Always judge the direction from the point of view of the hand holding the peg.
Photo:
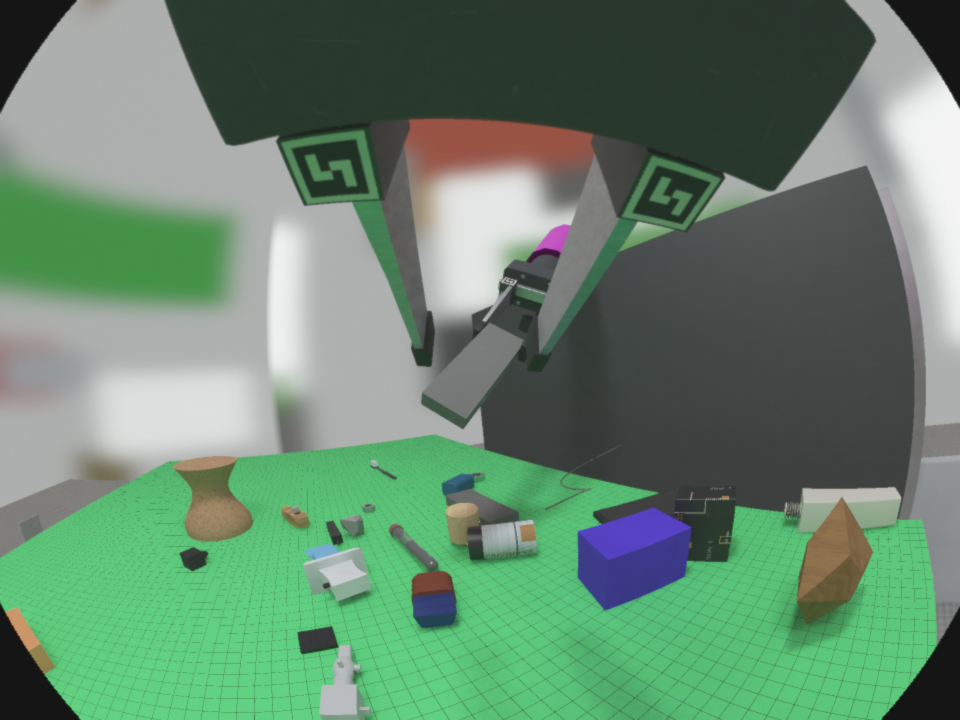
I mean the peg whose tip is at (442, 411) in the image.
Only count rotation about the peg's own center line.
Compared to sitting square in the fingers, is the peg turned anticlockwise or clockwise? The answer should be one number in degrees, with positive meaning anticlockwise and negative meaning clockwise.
7
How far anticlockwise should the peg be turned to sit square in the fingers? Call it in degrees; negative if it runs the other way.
-7
